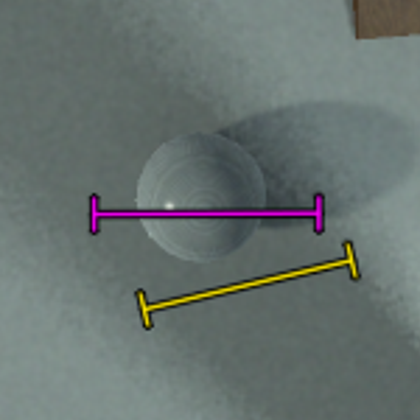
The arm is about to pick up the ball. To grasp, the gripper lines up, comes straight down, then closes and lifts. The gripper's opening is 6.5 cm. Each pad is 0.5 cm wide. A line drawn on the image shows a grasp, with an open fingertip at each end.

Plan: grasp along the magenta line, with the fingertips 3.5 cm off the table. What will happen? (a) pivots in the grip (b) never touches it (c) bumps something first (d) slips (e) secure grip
d
